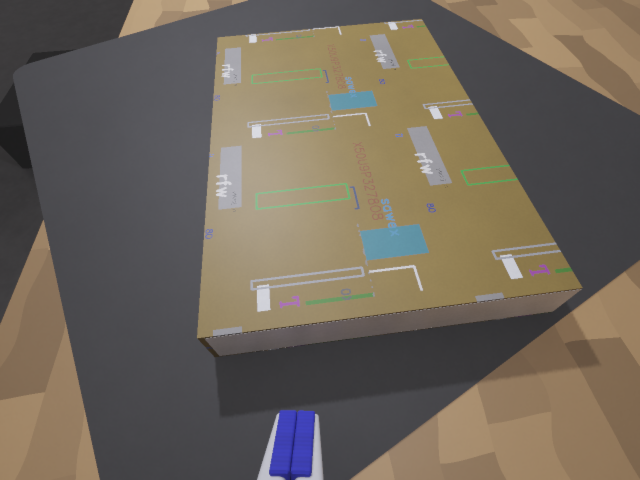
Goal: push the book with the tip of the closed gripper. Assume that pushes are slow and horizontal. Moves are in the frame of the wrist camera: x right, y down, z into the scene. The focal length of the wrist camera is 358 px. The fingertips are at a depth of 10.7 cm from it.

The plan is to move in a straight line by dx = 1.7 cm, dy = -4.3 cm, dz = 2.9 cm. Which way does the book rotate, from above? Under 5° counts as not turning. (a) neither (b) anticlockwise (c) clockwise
a

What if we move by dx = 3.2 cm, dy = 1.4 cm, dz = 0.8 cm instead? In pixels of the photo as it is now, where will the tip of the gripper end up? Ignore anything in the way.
(399, 457)

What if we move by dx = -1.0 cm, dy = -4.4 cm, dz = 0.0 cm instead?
(265, 278)

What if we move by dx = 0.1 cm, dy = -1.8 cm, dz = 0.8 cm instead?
(301, 360)

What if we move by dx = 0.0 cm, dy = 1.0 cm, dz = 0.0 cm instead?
(298, 461)
